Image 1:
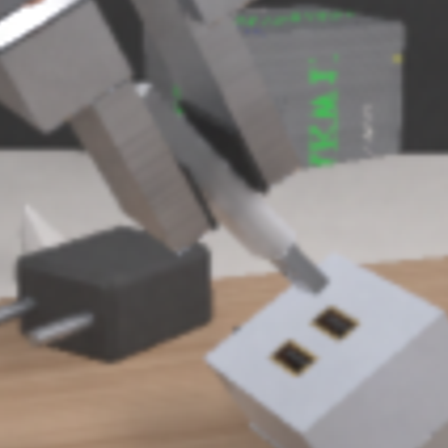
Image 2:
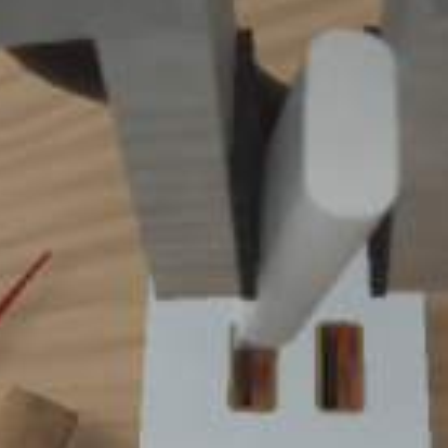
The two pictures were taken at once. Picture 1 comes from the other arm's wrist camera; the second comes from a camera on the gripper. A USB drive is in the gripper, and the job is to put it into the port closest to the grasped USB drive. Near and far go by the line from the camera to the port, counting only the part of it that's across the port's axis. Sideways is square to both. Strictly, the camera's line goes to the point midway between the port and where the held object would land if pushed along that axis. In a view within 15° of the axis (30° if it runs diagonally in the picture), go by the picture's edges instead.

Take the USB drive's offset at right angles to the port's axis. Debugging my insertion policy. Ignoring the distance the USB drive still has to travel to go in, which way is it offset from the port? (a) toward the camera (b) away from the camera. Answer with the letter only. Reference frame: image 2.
b
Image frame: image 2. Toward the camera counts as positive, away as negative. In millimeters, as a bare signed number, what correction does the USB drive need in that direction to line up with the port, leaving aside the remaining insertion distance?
3
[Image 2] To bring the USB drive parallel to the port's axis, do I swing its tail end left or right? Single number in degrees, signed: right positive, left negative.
-8
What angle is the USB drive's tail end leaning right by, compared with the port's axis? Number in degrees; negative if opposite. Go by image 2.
+8
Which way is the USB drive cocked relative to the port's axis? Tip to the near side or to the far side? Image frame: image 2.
far side
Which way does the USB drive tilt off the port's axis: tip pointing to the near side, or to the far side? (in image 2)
far side
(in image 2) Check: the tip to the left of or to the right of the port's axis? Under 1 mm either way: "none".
none
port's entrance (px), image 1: [334, 323]
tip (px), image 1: [314, 285]
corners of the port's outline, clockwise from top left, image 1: [311, 322], [329, 307], [358, 324], [340, 340]
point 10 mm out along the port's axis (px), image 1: [313, 289]
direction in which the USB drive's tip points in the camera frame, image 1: [0.61, 0.66, 0.45]
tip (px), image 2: [253, 305]
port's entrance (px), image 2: [253, 365]
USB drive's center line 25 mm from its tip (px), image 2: [288, 238]
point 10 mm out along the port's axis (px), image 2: [253, 330]
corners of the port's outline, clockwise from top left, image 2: [235, 324], [273, 324], [272, 407], [233, 407]
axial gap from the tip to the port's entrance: 12 mm
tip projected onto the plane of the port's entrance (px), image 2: [253, 348]
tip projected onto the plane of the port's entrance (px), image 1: [341, 326]
